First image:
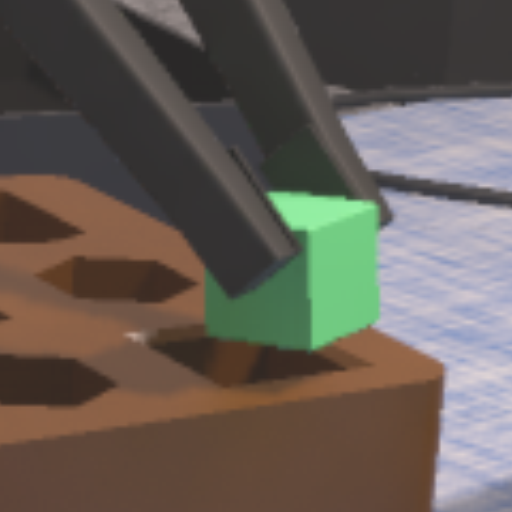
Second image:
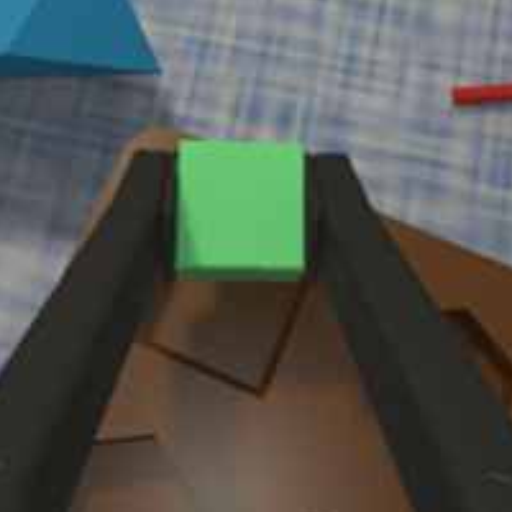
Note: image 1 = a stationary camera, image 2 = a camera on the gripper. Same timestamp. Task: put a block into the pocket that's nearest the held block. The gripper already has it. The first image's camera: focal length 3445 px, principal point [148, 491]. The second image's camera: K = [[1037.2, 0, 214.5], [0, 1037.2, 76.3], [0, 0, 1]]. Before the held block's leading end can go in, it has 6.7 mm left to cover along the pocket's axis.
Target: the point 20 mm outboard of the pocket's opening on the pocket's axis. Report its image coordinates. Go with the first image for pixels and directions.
[257, 237]

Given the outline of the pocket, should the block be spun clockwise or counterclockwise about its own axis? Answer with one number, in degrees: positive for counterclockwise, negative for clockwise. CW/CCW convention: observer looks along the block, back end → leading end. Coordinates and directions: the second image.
-22.4

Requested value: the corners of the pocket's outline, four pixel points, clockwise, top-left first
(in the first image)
[140, 335], [270, 318], [359, 364], [226, 383]

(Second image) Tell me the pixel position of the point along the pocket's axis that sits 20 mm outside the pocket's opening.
[218, 263]

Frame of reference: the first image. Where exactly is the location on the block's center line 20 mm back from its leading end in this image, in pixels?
[290, 213]

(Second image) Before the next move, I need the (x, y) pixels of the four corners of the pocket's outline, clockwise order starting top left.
[182, 193], [313, 249], [258, 386], [121, 325]

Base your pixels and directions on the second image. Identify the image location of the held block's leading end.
[237, 222]

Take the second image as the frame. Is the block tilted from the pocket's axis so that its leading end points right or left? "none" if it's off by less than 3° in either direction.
none

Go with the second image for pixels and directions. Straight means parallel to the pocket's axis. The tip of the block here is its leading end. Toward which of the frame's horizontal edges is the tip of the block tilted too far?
Toward the top edge

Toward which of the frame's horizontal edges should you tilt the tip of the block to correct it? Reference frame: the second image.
Toward the bottom edge

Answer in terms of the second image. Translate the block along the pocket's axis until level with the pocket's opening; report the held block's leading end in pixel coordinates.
[237, 231]

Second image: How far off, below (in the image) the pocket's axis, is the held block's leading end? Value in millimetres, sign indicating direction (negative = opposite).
-10.4

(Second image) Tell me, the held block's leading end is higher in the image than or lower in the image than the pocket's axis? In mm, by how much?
Higher, 10.4 mm

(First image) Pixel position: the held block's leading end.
[293, 330]

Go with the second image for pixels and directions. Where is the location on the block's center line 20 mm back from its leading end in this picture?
[241, 204]

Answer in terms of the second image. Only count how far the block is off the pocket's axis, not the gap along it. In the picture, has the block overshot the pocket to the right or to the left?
It has overshot to the right.

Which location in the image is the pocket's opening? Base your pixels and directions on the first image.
[249, 349]

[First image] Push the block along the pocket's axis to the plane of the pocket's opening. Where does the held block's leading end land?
[290, 368]

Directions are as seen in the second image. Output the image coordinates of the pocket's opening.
[218, 286]

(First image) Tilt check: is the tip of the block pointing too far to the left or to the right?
right

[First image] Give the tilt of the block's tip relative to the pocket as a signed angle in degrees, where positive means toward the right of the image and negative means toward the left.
+5.8°

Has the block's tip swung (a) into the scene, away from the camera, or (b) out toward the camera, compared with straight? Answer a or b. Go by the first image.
b

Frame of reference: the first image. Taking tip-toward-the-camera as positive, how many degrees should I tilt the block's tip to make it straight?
-2.6 degrees

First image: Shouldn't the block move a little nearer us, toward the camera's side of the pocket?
No

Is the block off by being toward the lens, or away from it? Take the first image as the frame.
Toward the lens, 8.4 mm.
